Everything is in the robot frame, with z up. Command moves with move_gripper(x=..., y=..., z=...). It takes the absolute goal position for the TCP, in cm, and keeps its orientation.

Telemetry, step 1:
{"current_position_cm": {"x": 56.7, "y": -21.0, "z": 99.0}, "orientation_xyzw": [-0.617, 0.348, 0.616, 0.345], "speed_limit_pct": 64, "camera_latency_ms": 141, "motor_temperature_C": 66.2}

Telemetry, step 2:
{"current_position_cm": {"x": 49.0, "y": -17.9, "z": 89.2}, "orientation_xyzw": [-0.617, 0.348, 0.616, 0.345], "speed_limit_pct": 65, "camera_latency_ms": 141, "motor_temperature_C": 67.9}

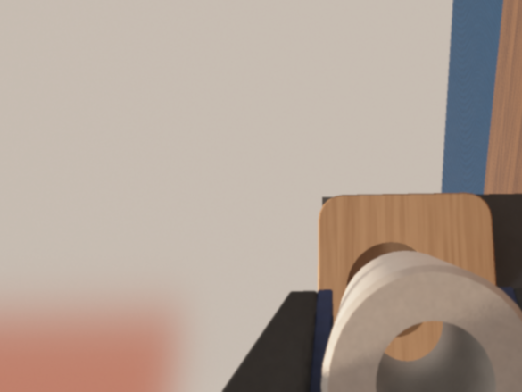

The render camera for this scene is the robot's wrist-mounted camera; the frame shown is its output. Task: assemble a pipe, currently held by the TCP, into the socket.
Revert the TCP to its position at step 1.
move_gripper(x=56.7, y=-21.0, z=99.0)
